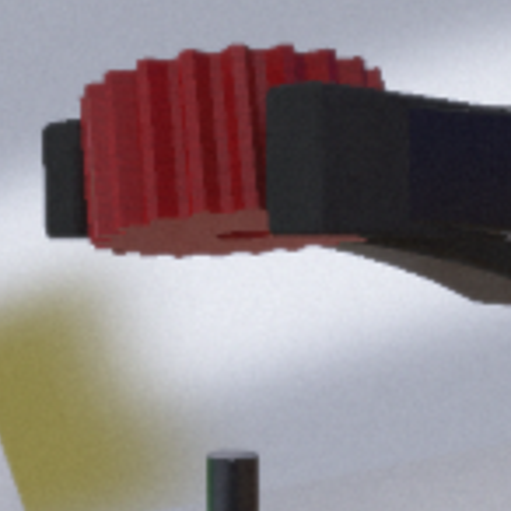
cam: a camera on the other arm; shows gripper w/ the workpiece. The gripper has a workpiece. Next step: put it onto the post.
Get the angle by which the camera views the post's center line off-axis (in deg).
80°
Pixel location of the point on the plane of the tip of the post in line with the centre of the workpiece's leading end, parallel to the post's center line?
(246, 452)
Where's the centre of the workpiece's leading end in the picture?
(243, 235)
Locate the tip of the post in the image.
(232, 454)
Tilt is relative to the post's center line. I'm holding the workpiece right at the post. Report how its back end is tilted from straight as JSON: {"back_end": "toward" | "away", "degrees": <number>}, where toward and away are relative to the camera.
{"back_end": "away", "degrees": 9}
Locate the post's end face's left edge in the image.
(206, 454)
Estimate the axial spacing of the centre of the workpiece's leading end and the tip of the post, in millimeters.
24 mm
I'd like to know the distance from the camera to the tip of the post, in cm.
13.6 cm
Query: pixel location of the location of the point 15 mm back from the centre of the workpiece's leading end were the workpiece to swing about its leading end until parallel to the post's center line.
(241, 101)
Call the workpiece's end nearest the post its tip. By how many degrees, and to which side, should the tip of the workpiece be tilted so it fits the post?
3° to the left
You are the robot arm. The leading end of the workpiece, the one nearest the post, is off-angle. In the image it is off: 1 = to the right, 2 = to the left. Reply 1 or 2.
1
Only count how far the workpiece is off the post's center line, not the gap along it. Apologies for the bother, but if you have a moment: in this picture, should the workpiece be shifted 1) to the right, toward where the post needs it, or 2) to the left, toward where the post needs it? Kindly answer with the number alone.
2
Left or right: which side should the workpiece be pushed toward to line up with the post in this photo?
left
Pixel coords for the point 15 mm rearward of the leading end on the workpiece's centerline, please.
(233, 105)
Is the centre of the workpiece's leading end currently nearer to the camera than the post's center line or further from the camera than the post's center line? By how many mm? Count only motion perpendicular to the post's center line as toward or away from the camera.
Further, 1 mm
